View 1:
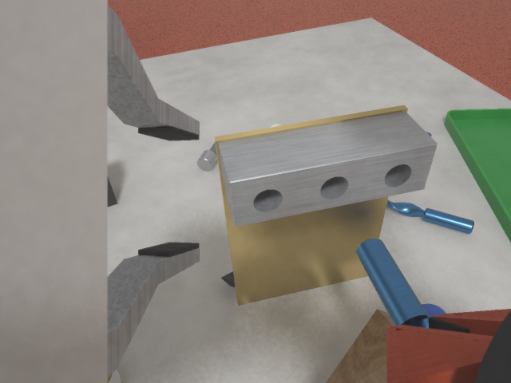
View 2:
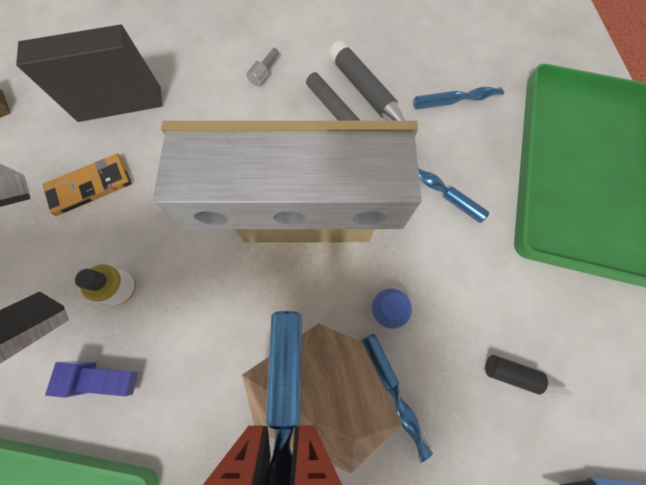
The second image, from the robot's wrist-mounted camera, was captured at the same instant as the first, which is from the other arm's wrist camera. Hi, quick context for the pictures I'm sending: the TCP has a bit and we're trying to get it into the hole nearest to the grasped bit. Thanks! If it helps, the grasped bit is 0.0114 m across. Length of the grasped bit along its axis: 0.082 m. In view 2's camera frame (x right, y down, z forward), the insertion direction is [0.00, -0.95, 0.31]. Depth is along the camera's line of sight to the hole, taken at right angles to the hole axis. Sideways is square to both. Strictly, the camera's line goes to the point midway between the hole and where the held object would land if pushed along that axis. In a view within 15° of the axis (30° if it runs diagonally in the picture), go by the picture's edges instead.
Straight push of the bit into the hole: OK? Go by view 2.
Yes. It's lined up and straight, so push it straight in.
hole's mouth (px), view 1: (334, 188)
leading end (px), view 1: (368, 246)
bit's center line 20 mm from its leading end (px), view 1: (391, 286)
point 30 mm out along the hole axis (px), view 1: (360, 233)
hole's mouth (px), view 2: (290, 218)
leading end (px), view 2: (286, 312)
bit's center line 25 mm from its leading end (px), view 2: (284, 386)
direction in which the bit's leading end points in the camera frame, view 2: [0.00, -0.95, 0.31]
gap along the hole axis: 37.7 mm
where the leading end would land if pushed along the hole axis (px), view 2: (290, 217)
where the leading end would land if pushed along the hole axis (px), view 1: (334, 187)
